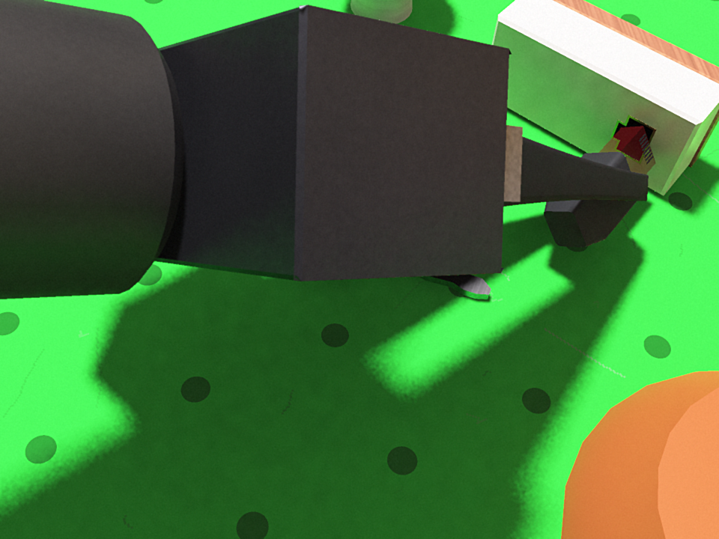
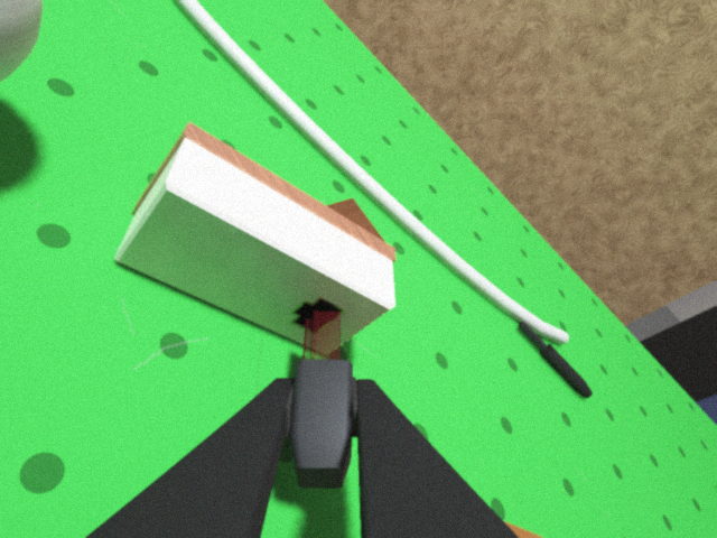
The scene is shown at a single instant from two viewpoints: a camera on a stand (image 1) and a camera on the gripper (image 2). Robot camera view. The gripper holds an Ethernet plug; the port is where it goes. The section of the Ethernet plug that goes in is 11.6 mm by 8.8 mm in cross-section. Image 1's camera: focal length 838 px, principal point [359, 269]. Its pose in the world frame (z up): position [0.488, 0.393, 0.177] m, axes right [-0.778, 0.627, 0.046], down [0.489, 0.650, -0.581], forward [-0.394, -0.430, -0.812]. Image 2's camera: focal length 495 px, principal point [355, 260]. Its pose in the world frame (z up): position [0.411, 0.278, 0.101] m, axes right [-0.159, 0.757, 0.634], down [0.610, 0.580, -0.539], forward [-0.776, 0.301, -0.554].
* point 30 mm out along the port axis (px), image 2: [310, 424]
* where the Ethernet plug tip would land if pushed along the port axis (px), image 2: [328, 316]
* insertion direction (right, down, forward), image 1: [0.63, -0.61, 0.47]
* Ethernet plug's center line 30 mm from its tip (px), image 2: [322, 436]
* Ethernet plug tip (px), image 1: [639, 144]
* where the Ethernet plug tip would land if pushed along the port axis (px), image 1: [643, 139]
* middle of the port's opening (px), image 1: [634, 139]
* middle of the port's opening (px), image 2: [317, 316]
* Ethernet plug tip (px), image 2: [327, 324]
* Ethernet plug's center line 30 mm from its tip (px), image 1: [582, 208]
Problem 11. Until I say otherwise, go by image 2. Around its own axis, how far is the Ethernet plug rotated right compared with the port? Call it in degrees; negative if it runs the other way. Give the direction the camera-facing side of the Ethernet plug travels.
-38
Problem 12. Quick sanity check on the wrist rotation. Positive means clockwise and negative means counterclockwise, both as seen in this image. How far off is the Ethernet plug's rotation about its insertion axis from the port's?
-38°
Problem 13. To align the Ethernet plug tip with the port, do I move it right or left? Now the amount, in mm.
left, 3 mm
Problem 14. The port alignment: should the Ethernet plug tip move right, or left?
left
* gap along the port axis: 3 mm
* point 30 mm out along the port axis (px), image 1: [578, 202]
